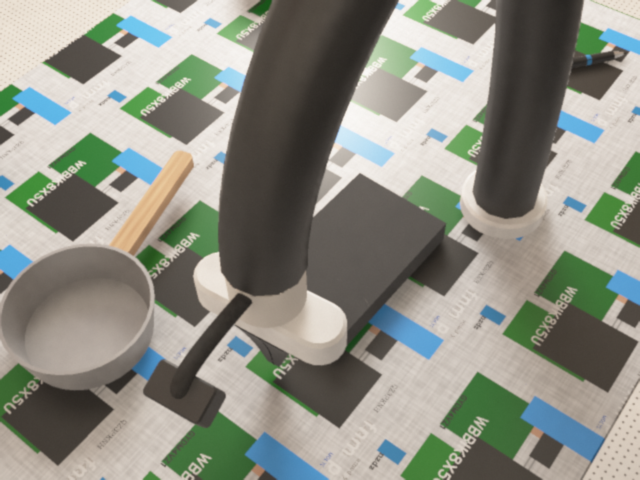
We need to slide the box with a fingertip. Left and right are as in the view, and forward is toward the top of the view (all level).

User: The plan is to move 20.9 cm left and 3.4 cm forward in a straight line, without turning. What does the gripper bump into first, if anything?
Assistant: The pan
